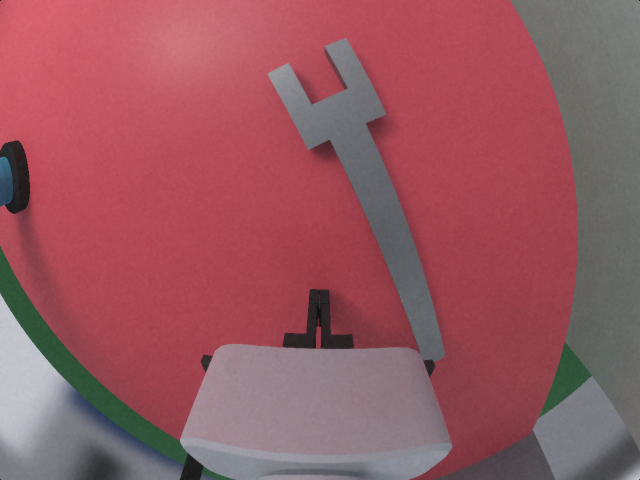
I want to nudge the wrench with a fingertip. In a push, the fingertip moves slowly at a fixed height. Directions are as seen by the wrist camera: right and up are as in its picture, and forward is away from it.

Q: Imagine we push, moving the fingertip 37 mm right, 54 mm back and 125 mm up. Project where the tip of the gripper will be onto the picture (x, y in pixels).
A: (387, 90)

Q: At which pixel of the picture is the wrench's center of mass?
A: (391, 232)

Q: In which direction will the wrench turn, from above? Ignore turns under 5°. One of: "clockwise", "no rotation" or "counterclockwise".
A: clockwise
